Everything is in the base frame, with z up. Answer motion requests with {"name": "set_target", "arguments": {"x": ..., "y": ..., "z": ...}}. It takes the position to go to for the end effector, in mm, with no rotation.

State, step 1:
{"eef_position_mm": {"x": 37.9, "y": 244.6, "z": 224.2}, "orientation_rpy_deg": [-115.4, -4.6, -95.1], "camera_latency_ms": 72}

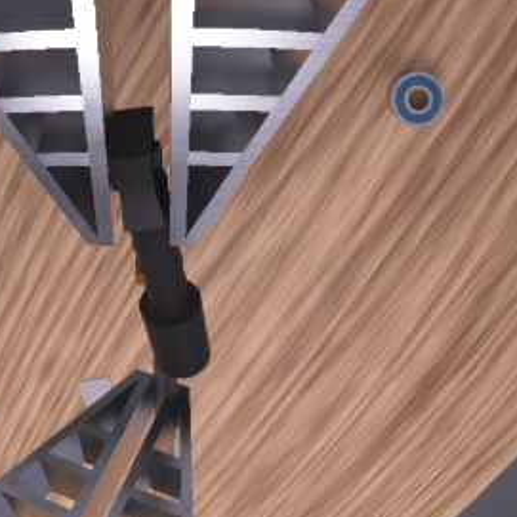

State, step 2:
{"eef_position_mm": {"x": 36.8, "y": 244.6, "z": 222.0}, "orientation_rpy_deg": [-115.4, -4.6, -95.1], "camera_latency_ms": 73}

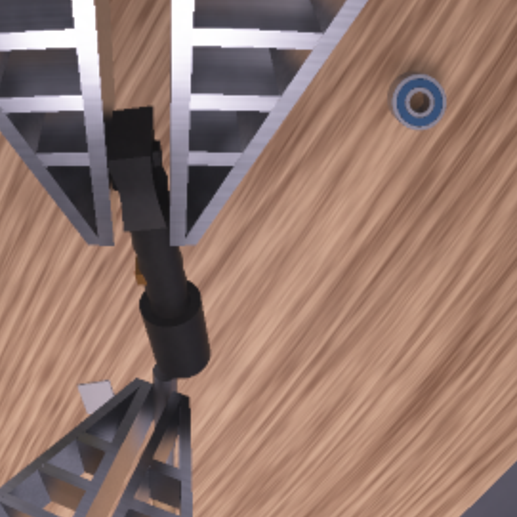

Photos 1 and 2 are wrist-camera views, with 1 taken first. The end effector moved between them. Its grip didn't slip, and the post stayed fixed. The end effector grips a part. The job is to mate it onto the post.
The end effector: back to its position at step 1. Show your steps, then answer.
Now at {"x": 36.8, "y": 244.6, "z": 222.0}
Move by {"x": 1.1, "y": 0.0, "z": 2.2}
x: 36.8 + 1.1 = 37.9
y: 244.6 + 0.0 = 244.6
z: 222.0 + 2.2 = 224.2
So: {"name": "set_target", "arguments": {"x": 37.9, "y": 244.6, "z": 224.2}}
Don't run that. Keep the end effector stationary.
{"name": "set_target", "arguments": {"x": 36.8, "y": 244.6, "z": 222.0}}
